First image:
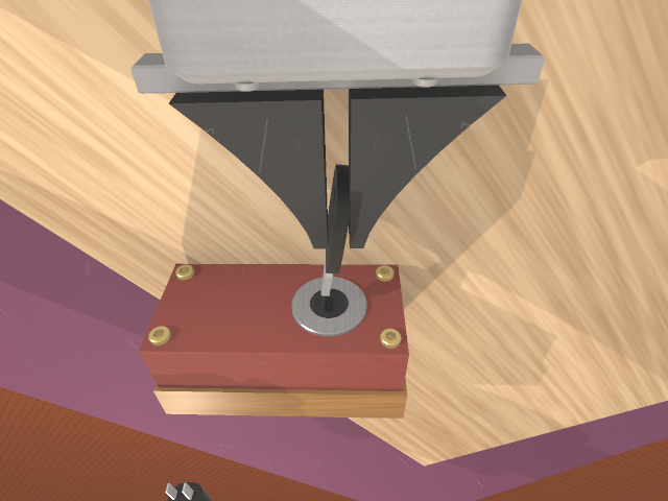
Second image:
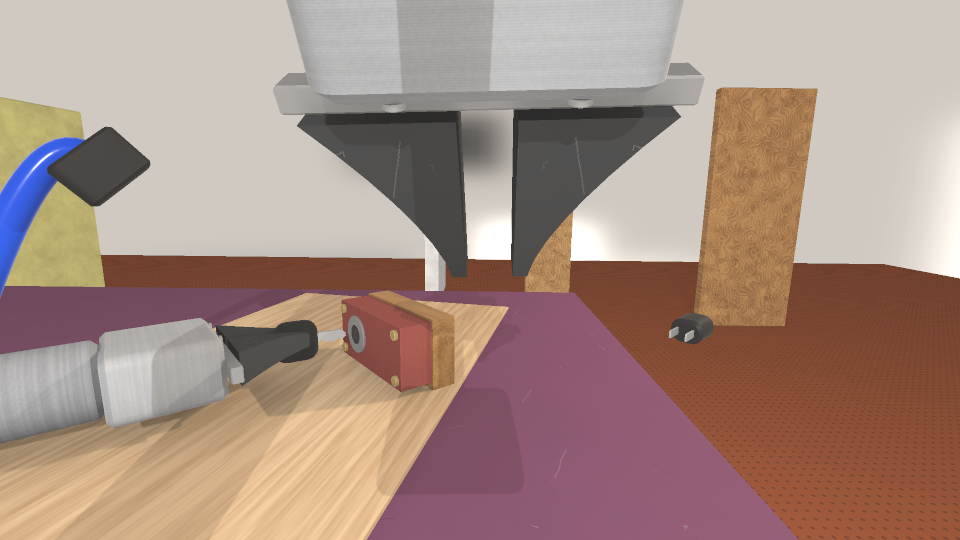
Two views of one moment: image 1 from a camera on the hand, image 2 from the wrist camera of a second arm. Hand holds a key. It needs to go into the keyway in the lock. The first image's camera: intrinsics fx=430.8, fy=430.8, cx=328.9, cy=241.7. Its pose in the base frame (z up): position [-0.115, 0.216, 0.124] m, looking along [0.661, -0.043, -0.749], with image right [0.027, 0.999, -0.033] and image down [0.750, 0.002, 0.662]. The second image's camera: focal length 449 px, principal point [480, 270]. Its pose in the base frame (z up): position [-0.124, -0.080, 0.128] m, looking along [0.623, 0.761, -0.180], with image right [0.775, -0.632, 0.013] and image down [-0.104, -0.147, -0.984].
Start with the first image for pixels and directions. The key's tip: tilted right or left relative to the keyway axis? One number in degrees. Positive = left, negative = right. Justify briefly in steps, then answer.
Tip at [324, 293]
30 mm back along its center line: [336, 224]
If it were straight, that would be at [321, 223]
The difference has a component of 15.0 px right
At about 3.47 px/mm, that's 15.0 / 3.47 = 4.3 mm
Its tail end leans asin(4.3 / 30) = 8° that way, so its tip points left
Answer: 8
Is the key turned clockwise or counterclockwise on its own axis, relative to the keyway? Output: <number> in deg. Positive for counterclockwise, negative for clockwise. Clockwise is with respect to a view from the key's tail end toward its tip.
2
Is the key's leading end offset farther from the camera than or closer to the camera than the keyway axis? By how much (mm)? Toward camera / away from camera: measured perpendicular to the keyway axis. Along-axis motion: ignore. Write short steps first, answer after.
The first image: tip at [324, 293], keyway at [329, 302]
The second image: tip at [345, 333], keyway at [355, 334]
Let g be the gap along the axis, d the offset away from the first image's camera, and s the offset to the right in the first image
s ≈ -1.4 mm
In the first image it looks 3.3 mm out along the axis: 0.65 g + 0.76 d + 0.01 s = 3.3
In the second image it looks 6.5 mm out along the axis: 0.93 g + 0.1 d + 0.36 s = 6.5
Solving: g = 7.8 mm, d = -2.3 mm
Answer: Closer, 2.3 mm
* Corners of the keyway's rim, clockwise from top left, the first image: [325, 294], [333, 294], [332, 311], [324, 311]
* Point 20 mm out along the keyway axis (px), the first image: [327, 261]
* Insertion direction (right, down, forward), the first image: [0.03, 0.75, 0.66]
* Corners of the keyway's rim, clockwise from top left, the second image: [354, 328], [356, 329], [356, 340], [354, 339]
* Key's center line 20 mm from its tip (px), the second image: [314, 338]
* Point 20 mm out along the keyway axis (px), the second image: [327, 340]
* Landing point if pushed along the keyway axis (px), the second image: [355, 331]
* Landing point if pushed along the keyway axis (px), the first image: [325, 308]
